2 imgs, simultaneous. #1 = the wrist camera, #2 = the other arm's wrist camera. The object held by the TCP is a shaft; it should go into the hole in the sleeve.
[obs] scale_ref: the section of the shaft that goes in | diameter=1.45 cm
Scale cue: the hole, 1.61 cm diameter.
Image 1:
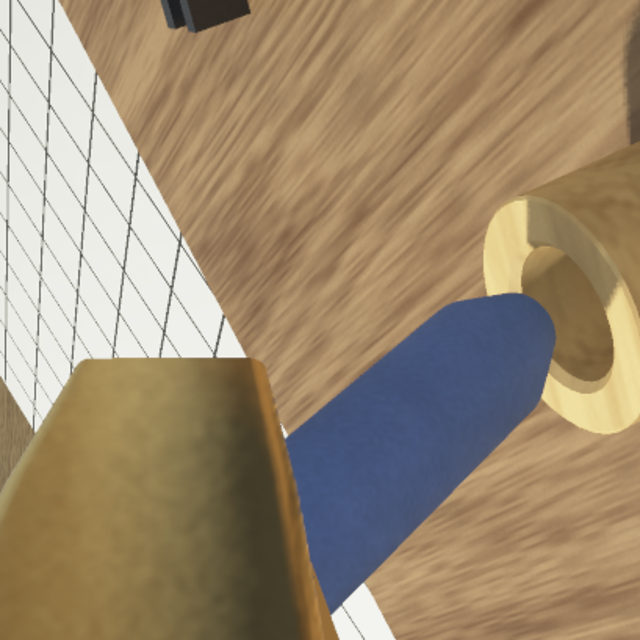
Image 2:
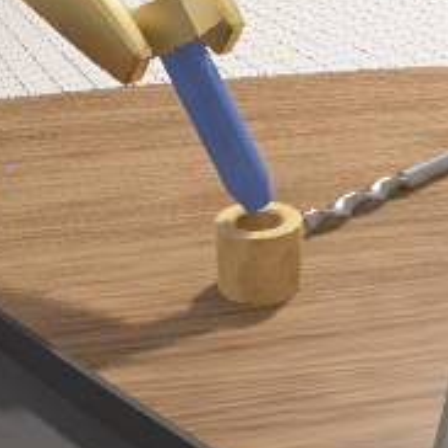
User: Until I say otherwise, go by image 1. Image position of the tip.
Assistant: (519, 329)
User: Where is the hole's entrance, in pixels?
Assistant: (559, 318)
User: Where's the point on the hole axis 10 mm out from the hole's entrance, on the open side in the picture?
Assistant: (487, 353)
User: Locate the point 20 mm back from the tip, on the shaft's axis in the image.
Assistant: (430, 411)
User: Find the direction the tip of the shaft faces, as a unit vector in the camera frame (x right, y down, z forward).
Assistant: [0.48, -0.45, 0.75]
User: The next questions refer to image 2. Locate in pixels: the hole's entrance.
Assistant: (258, 218)
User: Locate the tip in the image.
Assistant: (260, 206)
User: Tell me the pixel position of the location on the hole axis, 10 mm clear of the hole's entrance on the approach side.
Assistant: (257, 190)
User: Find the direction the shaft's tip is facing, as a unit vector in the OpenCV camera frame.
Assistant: [0.40, 0.84, 0.36]
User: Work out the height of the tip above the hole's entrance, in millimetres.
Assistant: 4.8
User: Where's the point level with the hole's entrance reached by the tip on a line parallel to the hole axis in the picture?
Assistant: (260, 219)
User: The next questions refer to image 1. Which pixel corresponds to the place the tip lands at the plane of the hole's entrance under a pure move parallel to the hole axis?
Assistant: (553, 312)
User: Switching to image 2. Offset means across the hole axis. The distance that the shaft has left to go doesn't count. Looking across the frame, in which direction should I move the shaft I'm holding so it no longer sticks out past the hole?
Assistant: To the left.
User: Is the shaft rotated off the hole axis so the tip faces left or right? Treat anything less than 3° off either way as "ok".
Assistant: right
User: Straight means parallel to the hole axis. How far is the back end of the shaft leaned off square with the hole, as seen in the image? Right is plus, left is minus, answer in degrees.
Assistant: -25°
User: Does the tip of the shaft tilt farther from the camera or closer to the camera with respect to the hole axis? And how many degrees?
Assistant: 9° closer
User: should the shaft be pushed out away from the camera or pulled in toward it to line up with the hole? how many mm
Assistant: pushed out away from the camera, 0.8 mm
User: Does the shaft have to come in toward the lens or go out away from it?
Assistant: out
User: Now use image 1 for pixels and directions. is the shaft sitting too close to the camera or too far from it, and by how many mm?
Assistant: too far from the camera, 0.7 mm
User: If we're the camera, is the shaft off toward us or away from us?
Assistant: away from us
